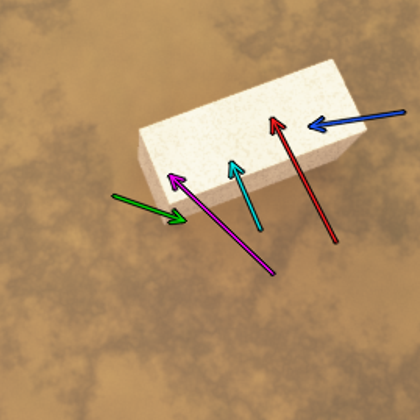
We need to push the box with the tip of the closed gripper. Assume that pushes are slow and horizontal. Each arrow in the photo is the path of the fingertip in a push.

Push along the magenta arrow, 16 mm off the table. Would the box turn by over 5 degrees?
Yes
